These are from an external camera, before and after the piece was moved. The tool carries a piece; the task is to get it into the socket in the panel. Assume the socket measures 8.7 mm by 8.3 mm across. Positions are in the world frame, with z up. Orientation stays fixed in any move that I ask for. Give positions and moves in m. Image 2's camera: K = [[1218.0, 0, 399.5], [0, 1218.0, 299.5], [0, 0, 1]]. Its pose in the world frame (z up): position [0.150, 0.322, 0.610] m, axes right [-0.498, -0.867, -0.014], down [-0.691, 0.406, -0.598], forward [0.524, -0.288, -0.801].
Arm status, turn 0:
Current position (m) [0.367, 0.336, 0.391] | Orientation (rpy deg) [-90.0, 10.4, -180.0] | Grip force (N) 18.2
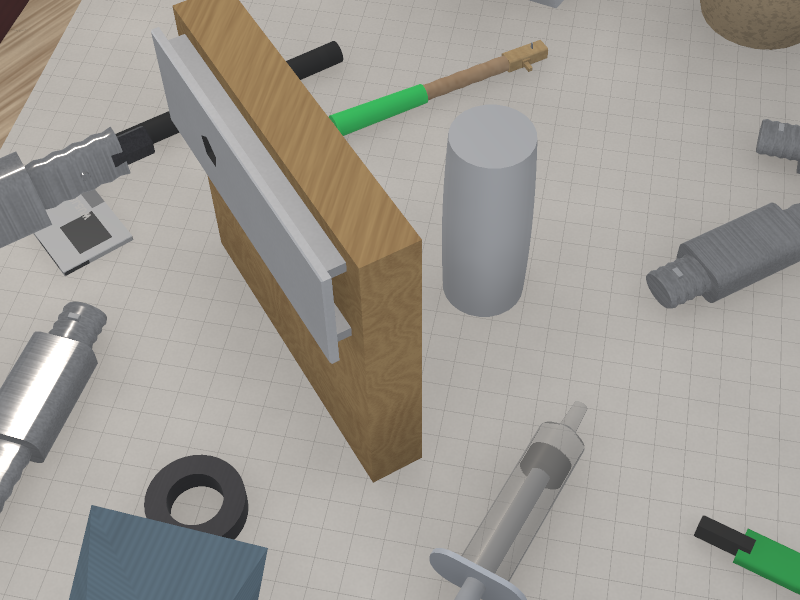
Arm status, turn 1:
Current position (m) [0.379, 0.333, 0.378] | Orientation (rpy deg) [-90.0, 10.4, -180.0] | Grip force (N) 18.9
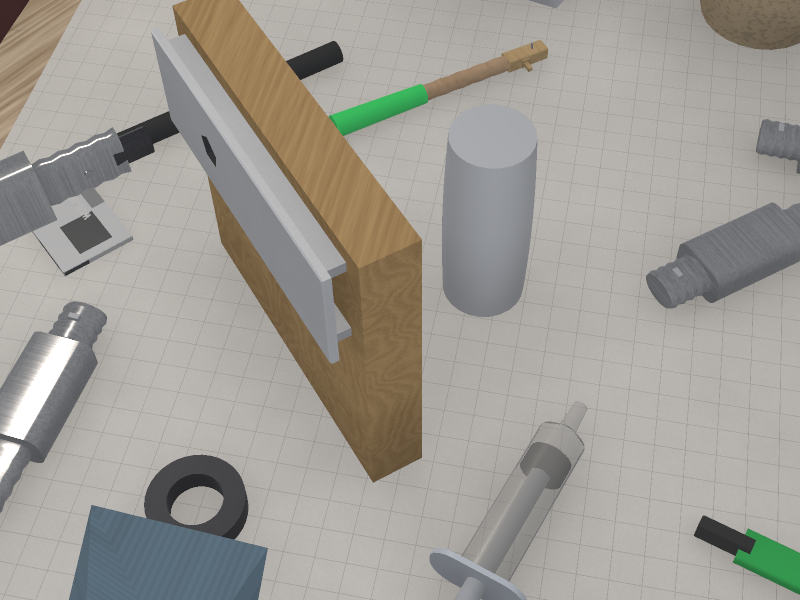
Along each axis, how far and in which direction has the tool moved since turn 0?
[0.012, -0.003, -0.013]
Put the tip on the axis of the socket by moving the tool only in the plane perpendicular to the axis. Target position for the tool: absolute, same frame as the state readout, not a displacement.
[0.357, 0.333, 0.388]
